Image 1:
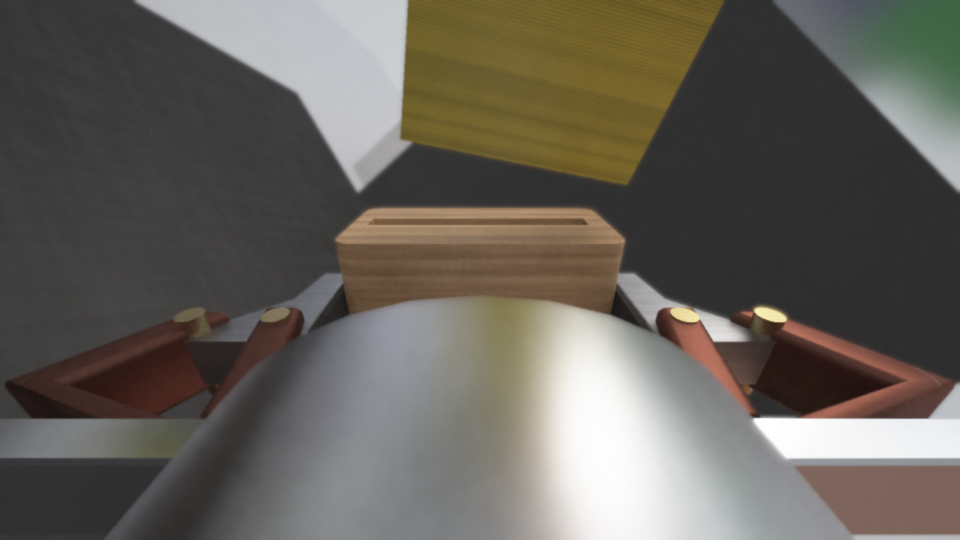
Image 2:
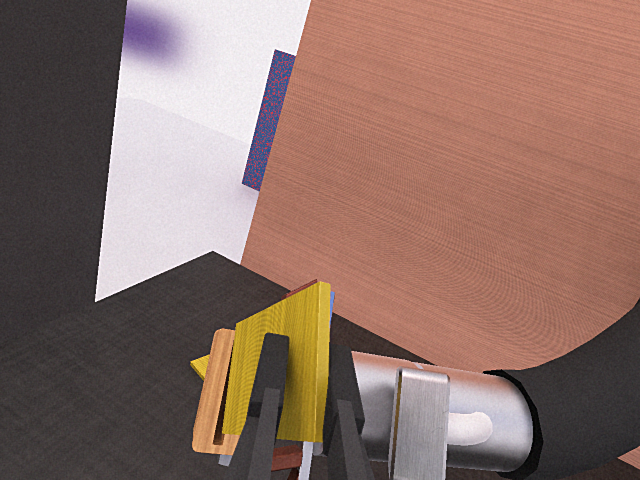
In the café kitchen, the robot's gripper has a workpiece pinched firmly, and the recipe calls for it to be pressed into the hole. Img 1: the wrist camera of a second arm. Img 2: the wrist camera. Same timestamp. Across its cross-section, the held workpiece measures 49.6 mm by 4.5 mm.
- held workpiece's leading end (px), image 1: (517, 159)
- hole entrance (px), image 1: (478, 221)
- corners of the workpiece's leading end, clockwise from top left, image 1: (403, 132), (620, 176), (627, 185), (399, 140)
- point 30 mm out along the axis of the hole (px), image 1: (477, 73)
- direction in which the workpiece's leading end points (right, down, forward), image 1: [-0.20, 0.75, 0.63]
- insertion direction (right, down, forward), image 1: [0.00, 0.90, 0.43]
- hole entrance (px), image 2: (228, 390)
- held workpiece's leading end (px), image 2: (233, 375)
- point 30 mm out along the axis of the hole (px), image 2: (232, 400)
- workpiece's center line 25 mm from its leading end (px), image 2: (255, 371)
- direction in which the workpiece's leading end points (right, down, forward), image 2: [-0.53, 0.35, 0.78]
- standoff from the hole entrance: 1.4 cm
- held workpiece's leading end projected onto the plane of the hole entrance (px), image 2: (231, 373)
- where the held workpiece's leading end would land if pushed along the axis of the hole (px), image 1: (515, 221)

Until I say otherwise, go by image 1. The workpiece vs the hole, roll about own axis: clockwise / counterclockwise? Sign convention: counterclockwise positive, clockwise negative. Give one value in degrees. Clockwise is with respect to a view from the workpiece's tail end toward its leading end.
1.9

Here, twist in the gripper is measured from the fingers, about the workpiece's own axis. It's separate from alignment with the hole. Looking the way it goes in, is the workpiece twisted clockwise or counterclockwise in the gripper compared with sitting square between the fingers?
It's twisted counterclockwise in the gripper.

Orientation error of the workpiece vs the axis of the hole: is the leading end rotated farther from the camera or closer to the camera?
farther

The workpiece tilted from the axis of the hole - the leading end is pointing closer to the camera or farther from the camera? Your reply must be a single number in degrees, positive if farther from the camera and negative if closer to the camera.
14.4

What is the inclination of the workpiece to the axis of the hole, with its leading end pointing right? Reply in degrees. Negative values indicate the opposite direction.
-12.4

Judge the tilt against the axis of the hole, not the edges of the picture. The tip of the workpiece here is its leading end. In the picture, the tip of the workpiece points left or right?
left

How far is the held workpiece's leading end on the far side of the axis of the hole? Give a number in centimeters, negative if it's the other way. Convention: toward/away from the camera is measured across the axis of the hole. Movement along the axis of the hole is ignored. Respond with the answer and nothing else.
0.1

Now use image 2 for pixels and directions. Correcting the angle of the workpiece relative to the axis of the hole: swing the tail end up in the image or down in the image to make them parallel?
down

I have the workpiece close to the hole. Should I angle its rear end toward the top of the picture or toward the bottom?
Bottom
